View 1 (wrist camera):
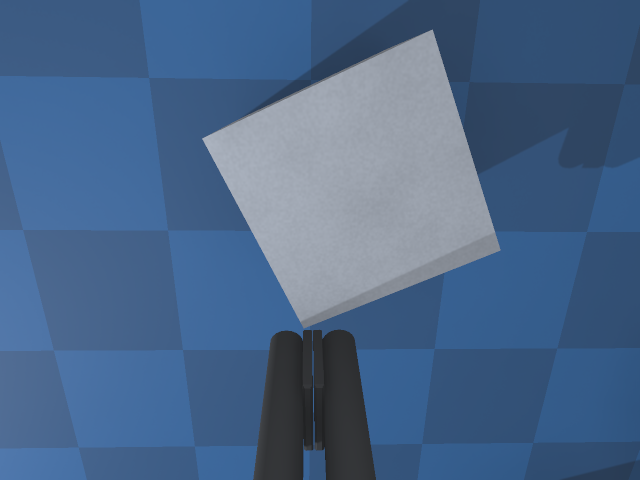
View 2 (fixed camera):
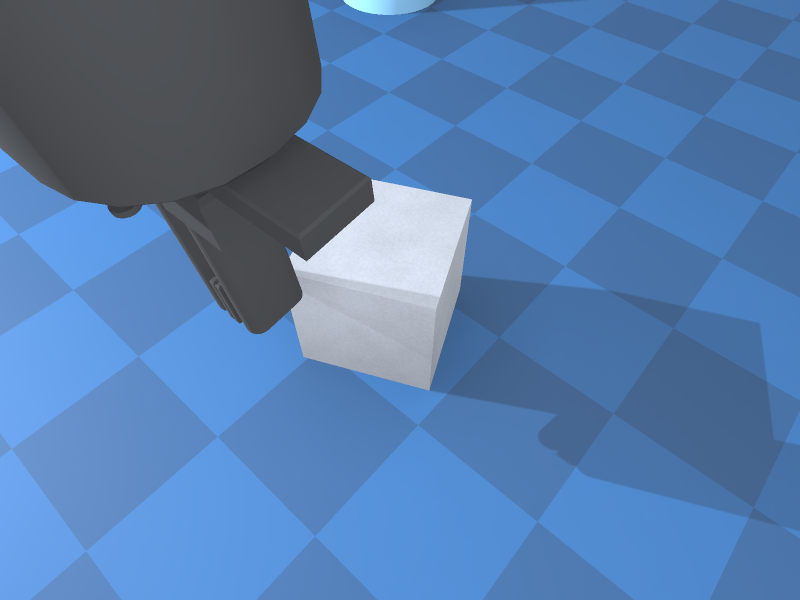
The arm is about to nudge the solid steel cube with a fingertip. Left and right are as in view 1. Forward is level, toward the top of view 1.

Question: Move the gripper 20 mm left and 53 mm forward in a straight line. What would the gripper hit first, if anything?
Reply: The solid steel cube
